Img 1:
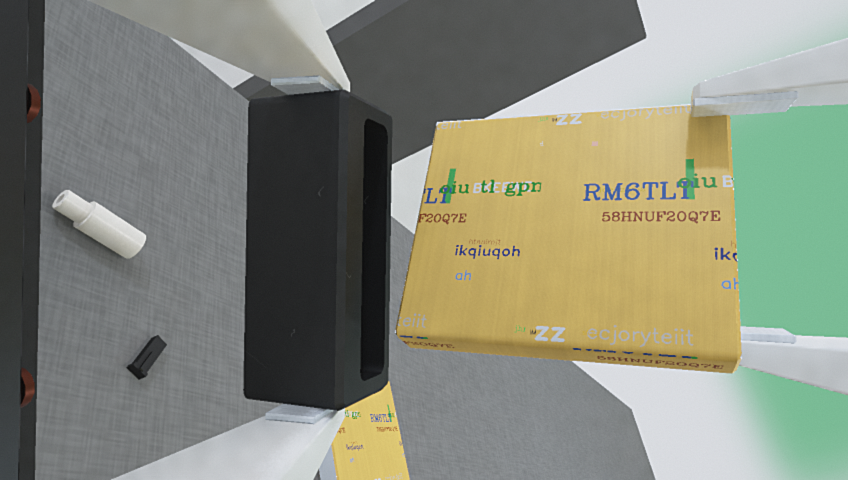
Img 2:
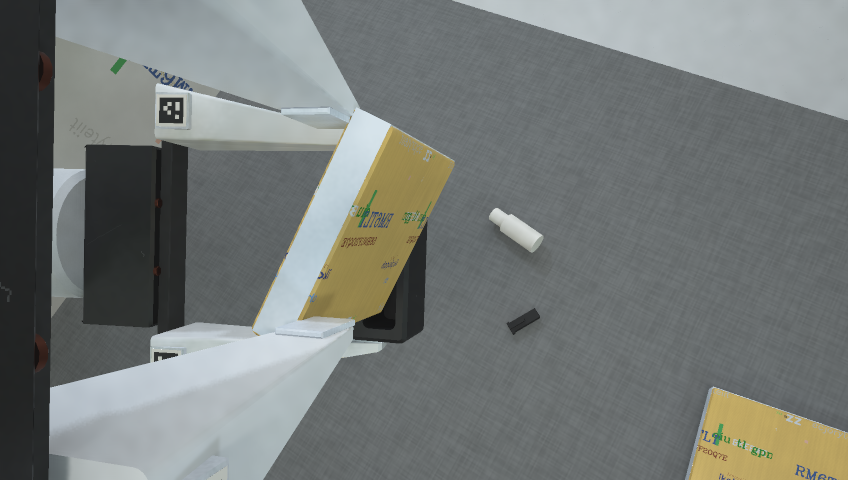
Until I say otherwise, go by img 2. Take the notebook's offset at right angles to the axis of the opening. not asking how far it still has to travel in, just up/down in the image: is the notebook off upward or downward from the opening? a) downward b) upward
b

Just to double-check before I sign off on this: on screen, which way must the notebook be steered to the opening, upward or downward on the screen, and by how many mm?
Downward, 6 mm

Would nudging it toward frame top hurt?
Yes

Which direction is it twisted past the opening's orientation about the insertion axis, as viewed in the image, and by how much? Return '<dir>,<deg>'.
clockwise,25

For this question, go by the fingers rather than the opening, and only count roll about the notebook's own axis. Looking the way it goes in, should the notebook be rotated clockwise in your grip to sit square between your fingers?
No

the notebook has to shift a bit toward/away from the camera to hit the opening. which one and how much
away, 15 mm

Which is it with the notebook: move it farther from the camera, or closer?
Move it farther from the camera, 15 mm.
